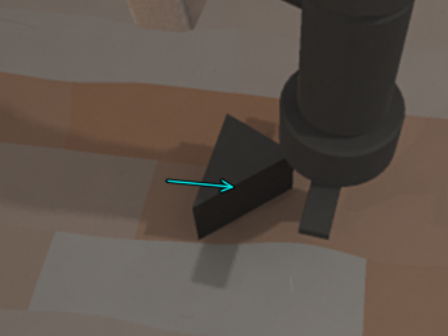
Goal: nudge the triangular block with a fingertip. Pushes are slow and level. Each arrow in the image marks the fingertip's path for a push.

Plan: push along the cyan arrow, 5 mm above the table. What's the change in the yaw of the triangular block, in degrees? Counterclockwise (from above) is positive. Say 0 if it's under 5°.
0
